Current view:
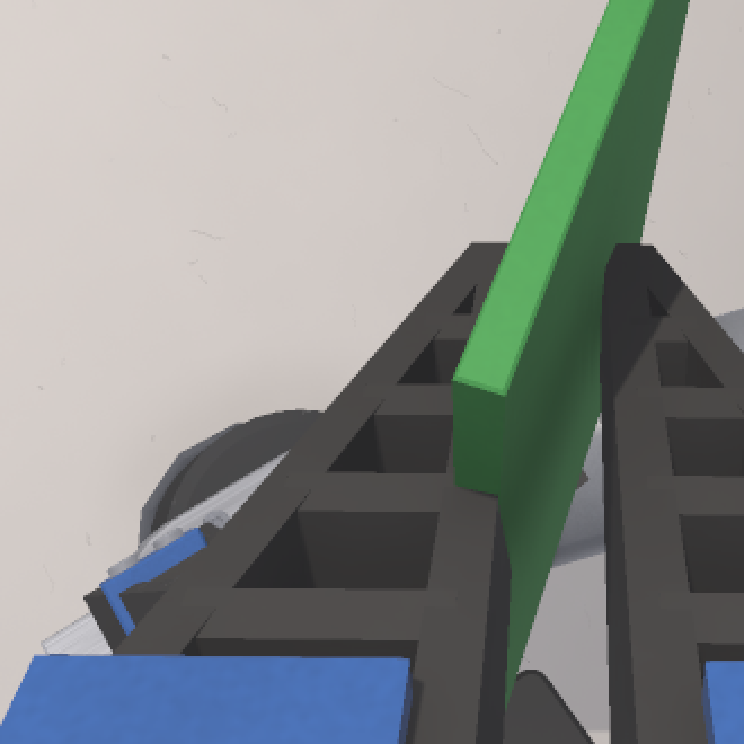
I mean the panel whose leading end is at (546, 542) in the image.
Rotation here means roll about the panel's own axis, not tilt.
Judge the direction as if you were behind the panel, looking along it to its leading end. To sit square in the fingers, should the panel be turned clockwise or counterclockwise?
counterclockwise
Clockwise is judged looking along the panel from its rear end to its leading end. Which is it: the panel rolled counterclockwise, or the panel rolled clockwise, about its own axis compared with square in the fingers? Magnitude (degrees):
clockwise, 17°
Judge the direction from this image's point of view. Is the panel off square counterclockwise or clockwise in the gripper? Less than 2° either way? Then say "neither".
clockwise
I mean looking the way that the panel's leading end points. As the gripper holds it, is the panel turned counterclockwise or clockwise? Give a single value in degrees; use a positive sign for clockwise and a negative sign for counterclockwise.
17
